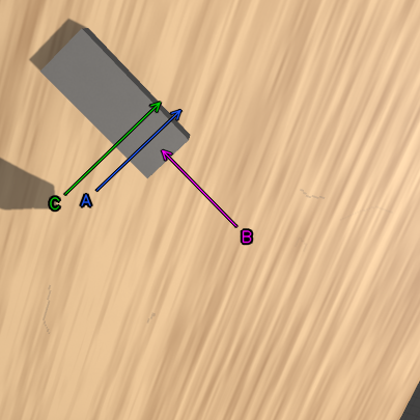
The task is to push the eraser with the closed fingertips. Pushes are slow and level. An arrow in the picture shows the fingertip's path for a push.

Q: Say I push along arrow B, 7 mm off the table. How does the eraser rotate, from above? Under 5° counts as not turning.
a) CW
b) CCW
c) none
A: c
